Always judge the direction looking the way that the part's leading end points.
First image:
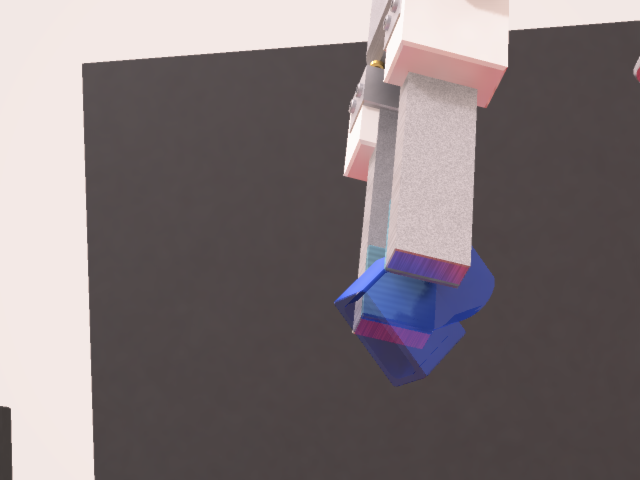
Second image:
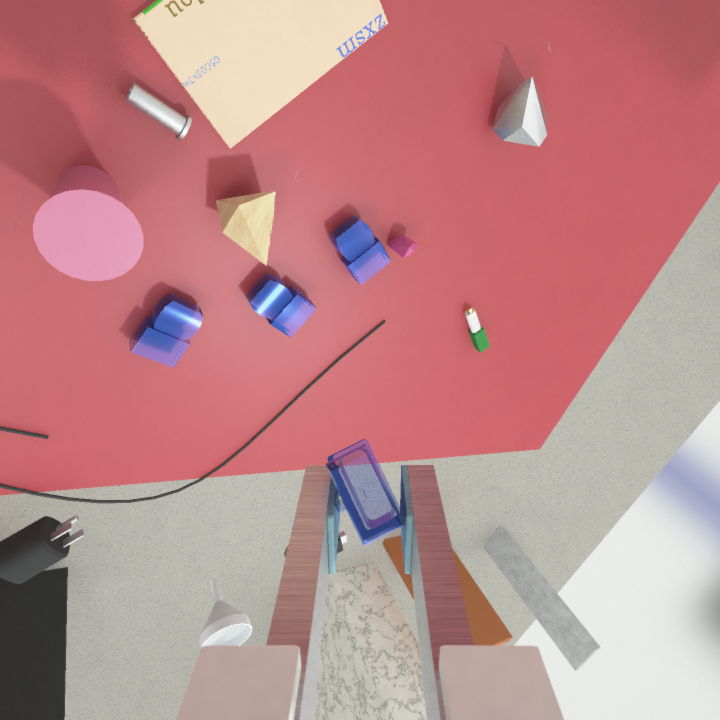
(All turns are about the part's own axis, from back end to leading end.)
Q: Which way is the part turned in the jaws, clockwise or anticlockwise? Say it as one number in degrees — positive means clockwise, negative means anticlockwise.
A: -26
